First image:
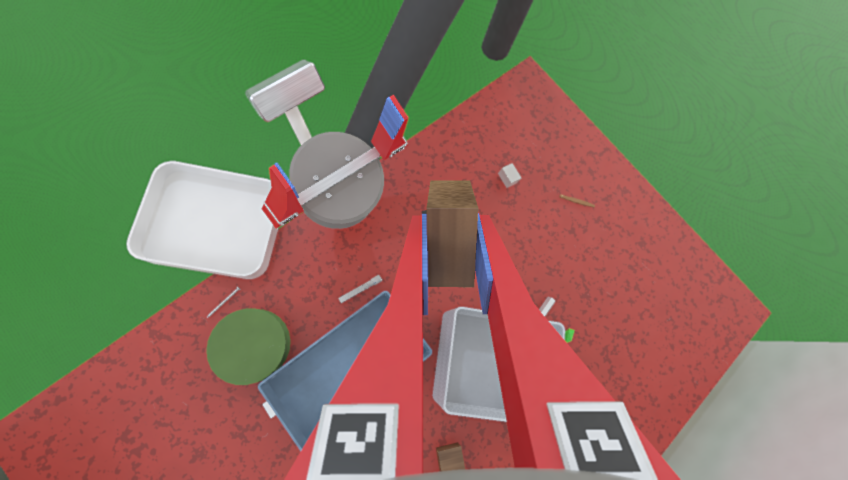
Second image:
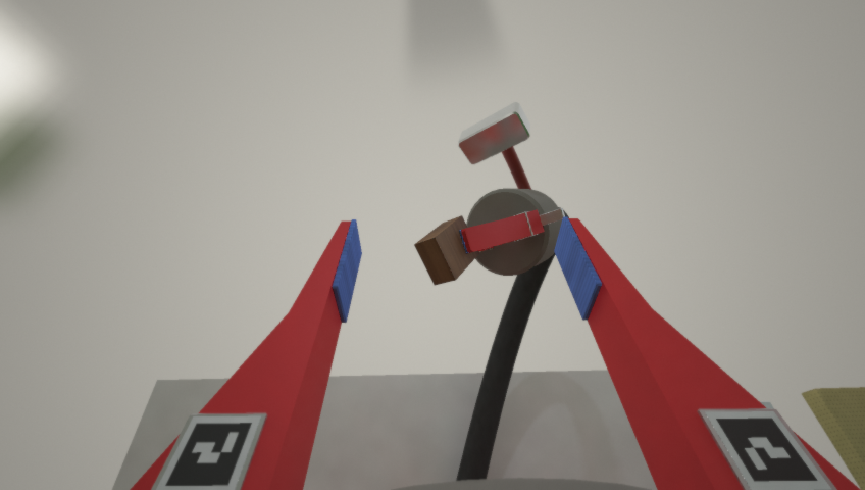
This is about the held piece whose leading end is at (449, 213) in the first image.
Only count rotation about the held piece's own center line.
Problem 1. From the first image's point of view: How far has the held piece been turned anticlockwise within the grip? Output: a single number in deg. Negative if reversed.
0
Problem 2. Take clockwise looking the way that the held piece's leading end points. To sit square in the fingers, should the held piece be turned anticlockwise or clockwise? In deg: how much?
0°
